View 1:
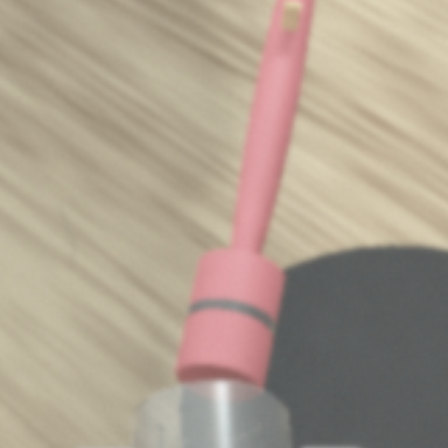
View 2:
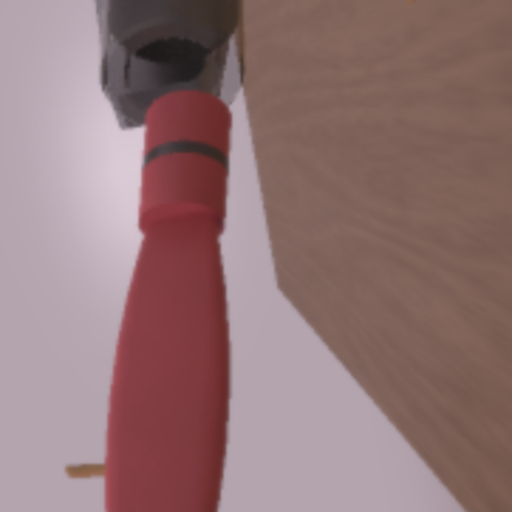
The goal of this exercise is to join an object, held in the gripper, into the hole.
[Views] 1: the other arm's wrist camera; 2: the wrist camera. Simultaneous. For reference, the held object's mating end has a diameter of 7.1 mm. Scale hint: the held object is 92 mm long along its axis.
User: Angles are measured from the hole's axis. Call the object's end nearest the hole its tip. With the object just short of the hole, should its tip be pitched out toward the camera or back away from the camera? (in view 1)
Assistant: Out toward the camera

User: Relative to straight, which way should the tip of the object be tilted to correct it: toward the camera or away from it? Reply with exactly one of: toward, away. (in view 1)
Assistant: toward

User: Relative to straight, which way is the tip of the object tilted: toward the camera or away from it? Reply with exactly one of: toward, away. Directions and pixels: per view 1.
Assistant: away

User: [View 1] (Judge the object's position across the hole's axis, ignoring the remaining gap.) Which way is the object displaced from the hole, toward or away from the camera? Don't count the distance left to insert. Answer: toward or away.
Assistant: away

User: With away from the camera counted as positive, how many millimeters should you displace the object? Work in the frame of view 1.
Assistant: -1.4 mm

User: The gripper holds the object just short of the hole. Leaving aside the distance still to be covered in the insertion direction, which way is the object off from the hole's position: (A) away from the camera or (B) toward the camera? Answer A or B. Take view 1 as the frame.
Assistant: A

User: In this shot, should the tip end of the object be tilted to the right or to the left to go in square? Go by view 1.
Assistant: It should be tilted to the right.

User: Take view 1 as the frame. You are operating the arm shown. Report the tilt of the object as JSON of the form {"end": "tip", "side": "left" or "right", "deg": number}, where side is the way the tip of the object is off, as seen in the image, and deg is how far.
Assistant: {"end": "tip", "side": "left", "deg": 13}

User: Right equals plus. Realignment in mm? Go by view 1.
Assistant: -0.8 mm

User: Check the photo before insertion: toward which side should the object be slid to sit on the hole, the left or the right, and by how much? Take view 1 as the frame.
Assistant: The left, 0.8 mm
